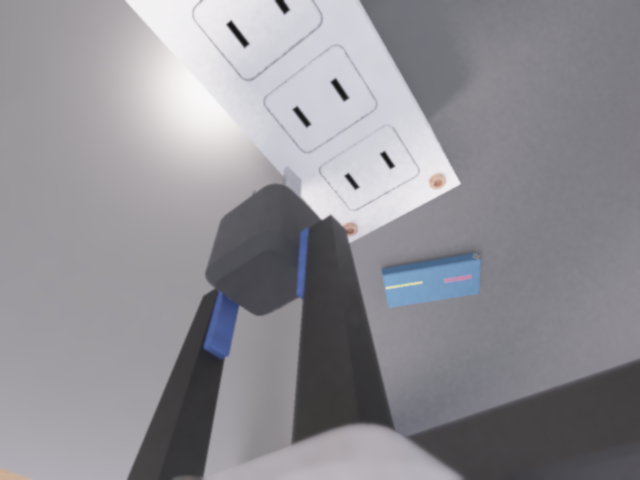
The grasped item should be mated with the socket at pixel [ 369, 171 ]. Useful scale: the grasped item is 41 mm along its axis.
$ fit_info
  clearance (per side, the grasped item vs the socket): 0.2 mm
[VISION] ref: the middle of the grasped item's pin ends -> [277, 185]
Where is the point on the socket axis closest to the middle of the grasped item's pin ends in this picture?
[371, 178]
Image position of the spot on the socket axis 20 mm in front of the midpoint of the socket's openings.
[377, 209]
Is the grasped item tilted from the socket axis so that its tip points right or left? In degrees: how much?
0.0°
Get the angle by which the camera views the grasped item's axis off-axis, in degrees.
32.7°
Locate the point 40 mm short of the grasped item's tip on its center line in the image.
[264, 281]
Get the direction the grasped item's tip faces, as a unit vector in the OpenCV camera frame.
[-0.01, -0.64, 0.76]
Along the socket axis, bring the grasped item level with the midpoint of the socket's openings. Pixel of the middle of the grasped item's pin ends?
[278, 177]
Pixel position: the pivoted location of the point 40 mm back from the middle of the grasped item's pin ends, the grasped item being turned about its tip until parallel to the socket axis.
[264, 281]
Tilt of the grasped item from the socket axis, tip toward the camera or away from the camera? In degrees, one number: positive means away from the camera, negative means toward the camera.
-0.2
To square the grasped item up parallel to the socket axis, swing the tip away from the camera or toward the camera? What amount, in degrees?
Away, 0.2°
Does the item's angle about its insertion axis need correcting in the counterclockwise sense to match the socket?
No.
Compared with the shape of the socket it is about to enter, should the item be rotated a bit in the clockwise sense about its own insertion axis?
Yes
